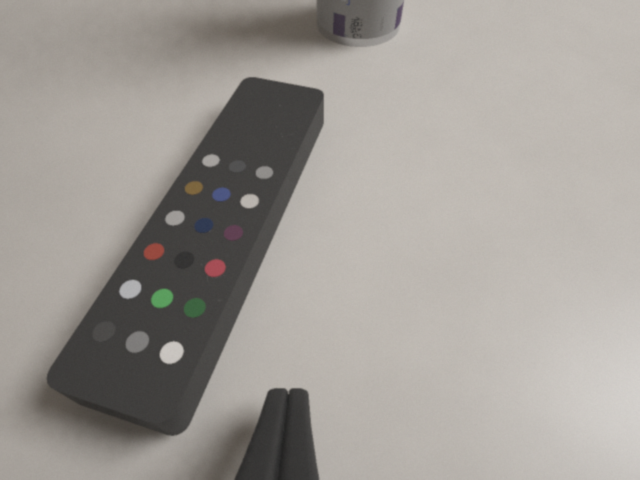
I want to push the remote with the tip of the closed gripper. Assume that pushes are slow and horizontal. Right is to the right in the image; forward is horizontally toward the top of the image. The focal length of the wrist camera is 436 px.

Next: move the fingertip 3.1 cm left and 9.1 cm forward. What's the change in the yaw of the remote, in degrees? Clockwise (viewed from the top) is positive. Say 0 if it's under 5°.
0

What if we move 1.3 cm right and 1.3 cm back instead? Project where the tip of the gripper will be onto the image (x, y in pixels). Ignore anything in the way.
[330, 442]

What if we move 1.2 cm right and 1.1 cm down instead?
[327, 404]

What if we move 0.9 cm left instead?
[259, 394]

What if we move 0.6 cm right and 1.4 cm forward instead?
[307, 349]
